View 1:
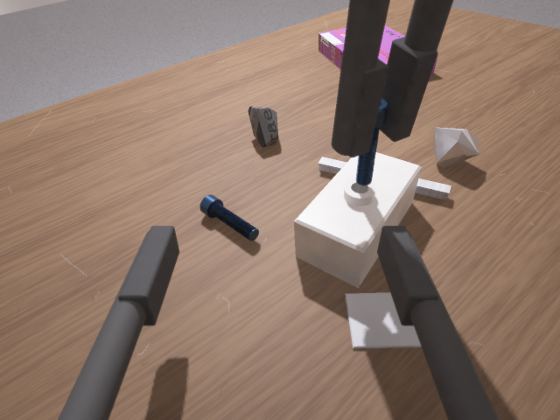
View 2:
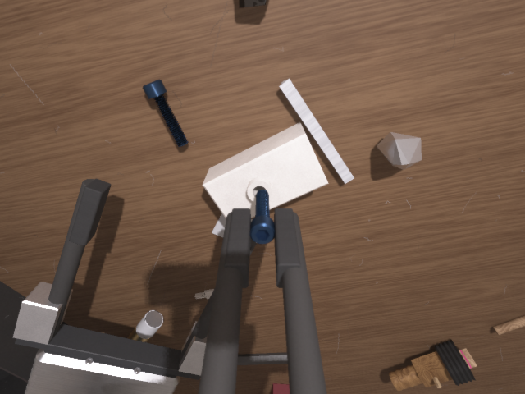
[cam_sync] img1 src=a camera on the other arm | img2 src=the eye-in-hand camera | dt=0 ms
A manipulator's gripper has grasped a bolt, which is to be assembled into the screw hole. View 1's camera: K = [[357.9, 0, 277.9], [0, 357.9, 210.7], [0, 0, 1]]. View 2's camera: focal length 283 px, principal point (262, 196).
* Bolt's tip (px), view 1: (363, 181)
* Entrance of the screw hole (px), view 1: (359, 187)
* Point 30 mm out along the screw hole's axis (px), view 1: (366, 135)
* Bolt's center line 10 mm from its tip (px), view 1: (365, 164)
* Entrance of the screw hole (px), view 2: (259, 192)
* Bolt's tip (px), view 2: (262, 194)
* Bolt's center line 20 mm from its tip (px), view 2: (262, 212)
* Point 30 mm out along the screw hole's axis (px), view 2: (259, 218)
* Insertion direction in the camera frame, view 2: [0.00, -0.48, 0.88]
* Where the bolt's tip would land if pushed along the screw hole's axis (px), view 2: (262, 192)
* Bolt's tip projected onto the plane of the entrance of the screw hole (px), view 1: (362, 186)

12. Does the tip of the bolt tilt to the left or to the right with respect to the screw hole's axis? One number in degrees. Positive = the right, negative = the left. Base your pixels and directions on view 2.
0

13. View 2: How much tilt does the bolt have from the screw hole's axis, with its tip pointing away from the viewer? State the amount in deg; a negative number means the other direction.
0
